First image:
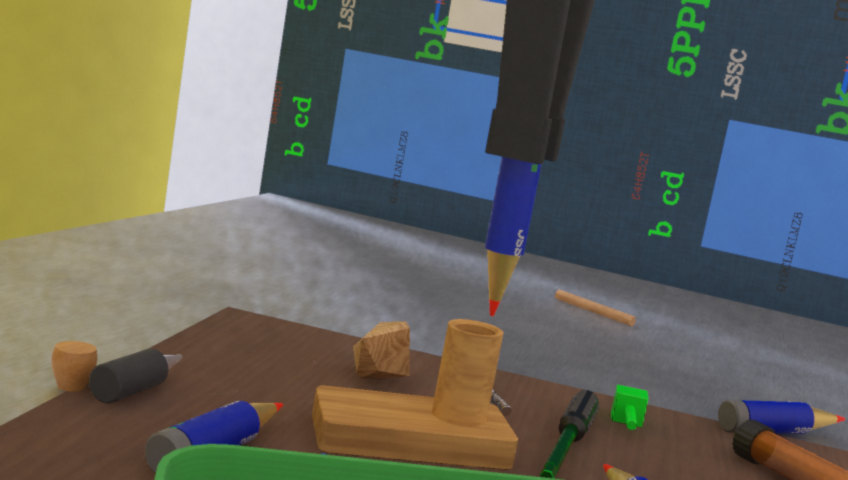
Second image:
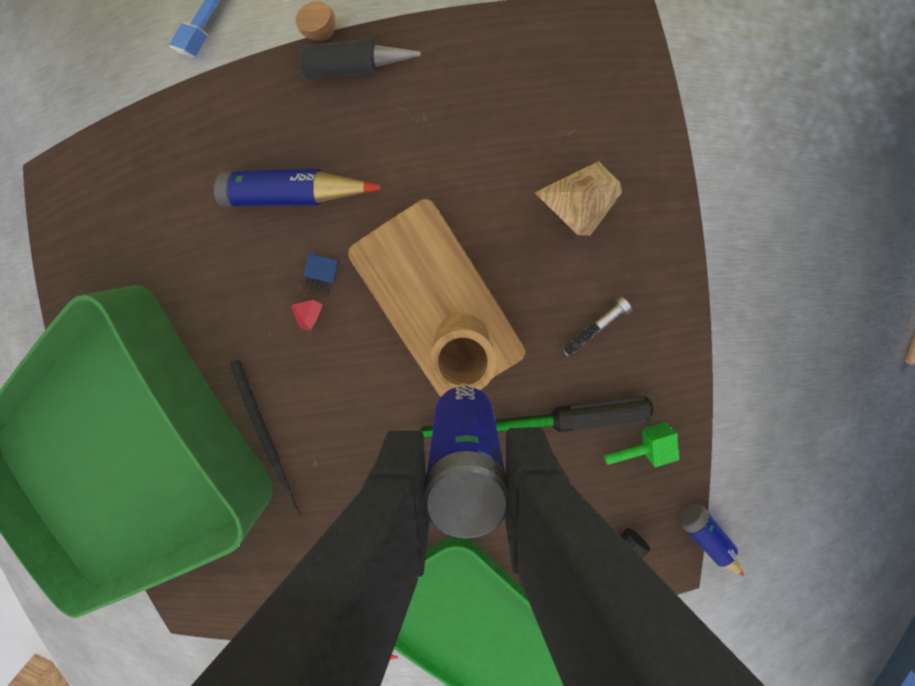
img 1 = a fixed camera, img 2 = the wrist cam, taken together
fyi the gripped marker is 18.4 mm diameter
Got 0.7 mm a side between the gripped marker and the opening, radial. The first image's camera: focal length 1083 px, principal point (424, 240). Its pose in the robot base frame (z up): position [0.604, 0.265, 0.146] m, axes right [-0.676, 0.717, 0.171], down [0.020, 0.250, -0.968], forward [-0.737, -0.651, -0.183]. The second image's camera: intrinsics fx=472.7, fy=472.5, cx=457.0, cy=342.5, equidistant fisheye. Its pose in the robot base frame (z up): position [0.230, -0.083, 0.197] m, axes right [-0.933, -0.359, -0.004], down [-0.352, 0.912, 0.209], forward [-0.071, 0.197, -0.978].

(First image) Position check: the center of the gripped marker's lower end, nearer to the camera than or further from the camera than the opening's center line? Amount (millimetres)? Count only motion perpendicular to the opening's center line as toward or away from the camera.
2 mm nearer
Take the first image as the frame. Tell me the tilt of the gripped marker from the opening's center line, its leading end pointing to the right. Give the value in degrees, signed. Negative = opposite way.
0
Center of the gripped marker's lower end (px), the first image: (491, 315)
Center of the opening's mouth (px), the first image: (475, 327)
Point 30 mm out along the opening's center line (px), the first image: (487, 266)
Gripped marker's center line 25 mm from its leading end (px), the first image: (501, 264)
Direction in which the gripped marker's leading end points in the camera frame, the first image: [-0.17, 0.97, 0.18]
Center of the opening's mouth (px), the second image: (462, 362)
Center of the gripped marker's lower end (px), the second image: (463, 384)
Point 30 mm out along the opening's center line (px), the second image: (463, 385)
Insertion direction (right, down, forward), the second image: [0.00, -0.21, 0.98]
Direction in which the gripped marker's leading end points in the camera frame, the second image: [0.00, -0.21, 0.98]
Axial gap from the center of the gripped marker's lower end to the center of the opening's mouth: 8 mm
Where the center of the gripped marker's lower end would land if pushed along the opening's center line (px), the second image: (463, 378)
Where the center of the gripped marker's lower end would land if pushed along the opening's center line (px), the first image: (488, 331)
